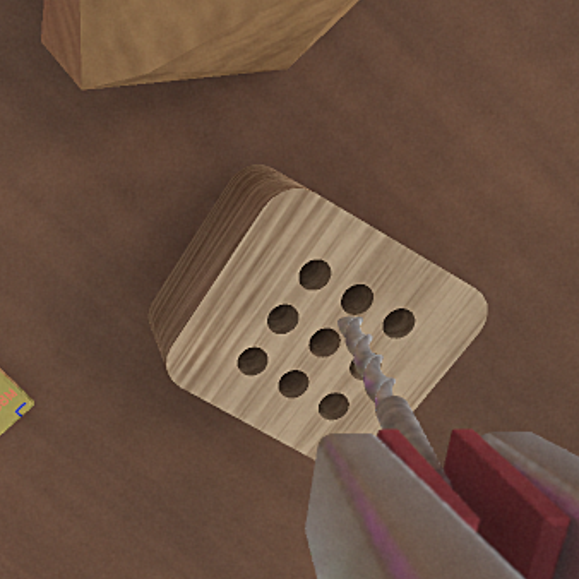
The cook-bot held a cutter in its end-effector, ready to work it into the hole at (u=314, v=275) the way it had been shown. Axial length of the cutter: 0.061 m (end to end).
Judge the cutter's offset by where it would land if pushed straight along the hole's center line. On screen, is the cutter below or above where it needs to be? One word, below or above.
below
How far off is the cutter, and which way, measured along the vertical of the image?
3.0 mm toward the bottom
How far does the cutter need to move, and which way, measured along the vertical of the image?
3.0 mm toward the top
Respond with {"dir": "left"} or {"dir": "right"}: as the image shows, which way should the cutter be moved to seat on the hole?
{"dir": "left"}
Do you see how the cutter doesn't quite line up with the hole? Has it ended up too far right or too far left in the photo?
It's ended up too far right.
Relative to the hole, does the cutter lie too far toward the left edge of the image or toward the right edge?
It lies too far toward the right edge.
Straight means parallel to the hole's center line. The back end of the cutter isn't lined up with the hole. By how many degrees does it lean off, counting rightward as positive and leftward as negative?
-9°
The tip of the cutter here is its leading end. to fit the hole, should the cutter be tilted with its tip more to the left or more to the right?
left
